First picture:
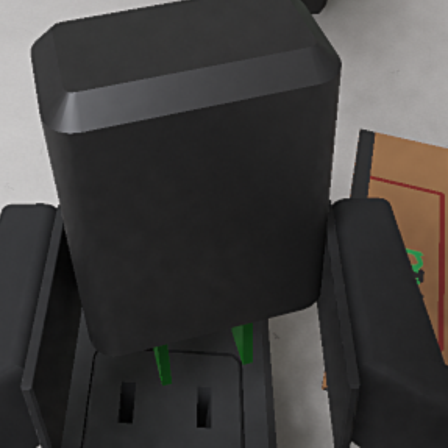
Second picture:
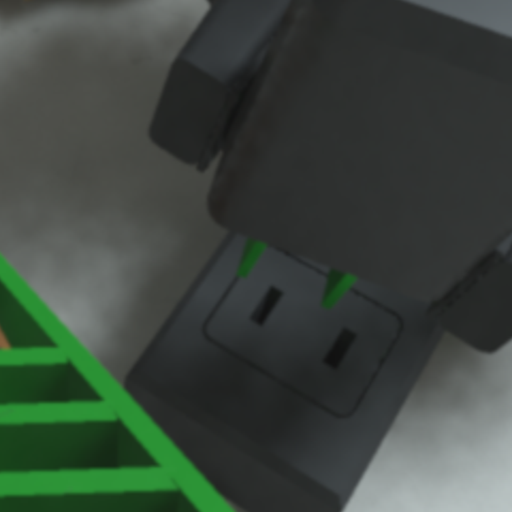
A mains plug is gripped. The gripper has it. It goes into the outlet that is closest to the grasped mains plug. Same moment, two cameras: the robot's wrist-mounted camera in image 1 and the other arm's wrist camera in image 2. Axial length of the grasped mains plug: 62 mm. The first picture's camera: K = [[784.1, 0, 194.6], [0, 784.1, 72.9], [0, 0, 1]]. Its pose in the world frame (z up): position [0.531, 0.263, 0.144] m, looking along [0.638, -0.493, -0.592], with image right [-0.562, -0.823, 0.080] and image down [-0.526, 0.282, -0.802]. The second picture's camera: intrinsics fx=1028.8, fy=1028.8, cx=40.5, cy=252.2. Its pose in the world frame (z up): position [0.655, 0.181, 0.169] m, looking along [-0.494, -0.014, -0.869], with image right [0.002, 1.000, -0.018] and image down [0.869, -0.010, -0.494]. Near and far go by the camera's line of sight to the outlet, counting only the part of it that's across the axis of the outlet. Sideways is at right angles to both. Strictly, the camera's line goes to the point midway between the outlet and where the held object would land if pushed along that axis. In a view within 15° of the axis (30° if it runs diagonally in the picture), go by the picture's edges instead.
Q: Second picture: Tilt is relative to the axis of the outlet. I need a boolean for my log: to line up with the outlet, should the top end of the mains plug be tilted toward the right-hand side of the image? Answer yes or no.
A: no
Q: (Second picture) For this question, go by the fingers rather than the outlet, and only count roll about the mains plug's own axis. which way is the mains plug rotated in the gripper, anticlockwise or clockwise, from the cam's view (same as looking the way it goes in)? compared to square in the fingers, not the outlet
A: anticlockwise
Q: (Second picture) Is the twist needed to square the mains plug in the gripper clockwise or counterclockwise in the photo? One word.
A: clockwise
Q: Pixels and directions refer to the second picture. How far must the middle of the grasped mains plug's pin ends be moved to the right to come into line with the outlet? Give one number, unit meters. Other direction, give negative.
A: +0.0051
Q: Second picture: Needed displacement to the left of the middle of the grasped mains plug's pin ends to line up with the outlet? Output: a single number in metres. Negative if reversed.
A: -0.0051
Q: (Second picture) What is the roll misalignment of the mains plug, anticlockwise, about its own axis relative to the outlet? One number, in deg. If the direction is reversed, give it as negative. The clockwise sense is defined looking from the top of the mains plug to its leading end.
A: +15
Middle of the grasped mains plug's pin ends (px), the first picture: x=202, y=357
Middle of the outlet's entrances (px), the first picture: x=165, y=404
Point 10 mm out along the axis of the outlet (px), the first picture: x=169, y=369
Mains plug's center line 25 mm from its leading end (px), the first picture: x=195, y=255
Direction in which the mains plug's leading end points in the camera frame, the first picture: [0.04, 0.78, 0.62]
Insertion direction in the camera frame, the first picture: [-0.08, 0.80, 0.59]
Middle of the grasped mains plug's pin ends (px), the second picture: x=287, y=275
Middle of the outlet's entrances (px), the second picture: x=302, y=326
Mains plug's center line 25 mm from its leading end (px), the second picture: x=351, y=186
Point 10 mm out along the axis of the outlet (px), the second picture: x=316, y=296
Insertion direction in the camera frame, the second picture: [0.02, 0.49, 0.87]
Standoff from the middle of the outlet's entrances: 0.0125 m
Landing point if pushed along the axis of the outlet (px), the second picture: x=271, y=313
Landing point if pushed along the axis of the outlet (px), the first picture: x=196, y=402
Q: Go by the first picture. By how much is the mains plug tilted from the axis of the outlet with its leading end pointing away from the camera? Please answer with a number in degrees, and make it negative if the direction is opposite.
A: +3
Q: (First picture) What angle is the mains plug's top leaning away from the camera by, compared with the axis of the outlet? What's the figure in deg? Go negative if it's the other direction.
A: -3
